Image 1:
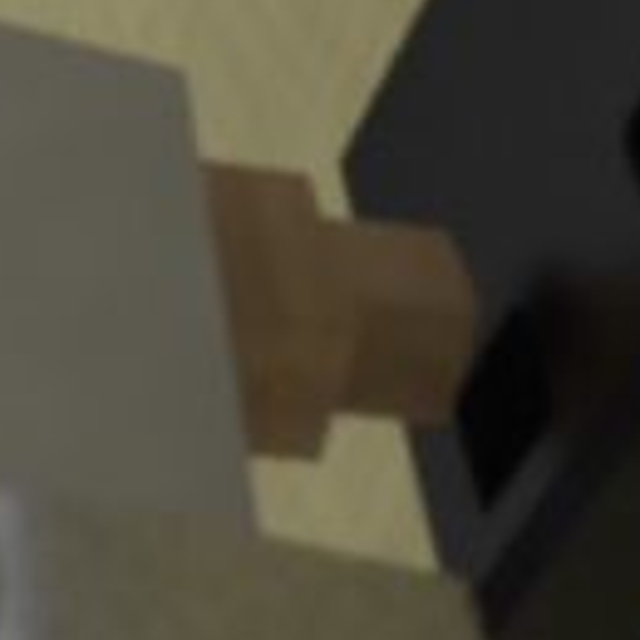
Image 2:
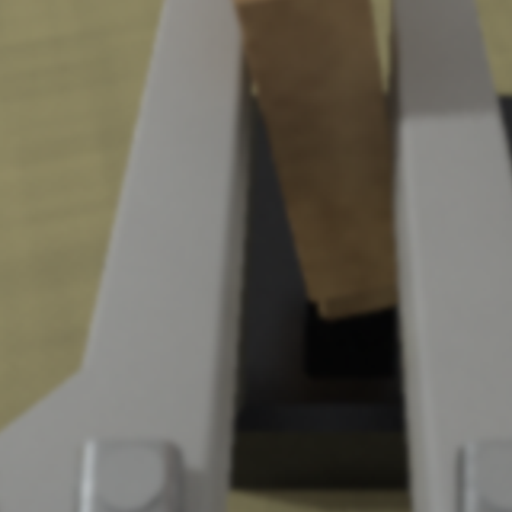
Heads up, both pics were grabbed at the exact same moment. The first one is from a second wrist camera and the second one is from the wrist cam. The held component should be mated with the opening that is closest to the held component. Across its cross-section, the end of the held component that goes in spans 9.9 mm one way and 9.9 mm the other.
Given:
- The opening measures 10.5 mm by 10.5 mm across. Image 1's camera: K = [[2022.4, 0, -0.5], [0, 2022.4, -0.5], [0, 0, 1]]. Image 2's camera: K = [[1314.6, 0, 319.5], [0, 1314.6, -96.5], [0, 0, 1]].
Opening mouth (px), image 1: [500, 406]
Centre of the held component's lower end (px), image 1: [446, 326]
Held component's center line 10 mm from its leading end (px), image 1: [301, 310]
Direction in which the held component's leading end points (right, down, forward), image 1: [0.99, 0.13, 0.10]
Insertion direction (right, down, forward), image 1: [0.95, 0.24, 0.19]
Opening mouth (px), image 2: [351, 336]
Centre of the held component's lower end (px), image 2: [359, 278]
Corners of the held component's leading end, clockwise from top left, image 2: [313, 255], [391, 238], [407, 302], [324, 320]
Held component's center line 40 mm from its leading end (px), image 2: [304, 11]
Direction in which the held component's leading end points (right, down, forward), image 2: [0.15, 0.81, 0.57]
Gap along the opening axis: 0.0032 m
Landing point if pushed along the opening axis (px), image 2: [358, 295]
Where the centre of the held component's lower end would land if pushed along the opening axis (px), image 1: [488, 336]

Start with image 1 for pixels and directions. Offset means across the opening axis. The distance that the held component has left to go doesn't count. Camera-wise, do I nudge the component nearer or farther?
nearer

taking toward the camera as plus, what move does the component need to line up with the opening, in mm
+3.6 mm

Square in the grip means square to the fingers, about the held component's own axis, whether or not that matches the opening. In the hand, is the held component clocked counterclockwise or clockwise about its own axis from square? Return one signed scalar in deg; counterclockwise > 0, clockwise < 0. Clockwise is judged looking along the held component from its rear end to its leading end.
8

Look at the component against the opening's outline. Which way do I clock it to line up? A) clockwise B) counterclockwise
A

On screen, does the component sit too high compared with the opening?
Yes

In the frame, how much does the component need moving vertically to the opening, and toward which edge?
4.3 mm, toward the bottom edge

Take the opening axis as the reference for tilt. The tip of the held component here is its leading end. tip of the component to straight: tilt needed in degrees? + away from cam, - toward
+6°

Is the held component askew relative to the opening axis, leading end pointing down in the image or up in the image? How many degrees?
Up, 6°

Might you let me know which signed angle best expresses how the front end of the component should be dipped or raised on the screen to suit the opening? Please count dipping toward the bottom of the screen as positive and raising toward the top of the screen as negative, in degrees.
+6°
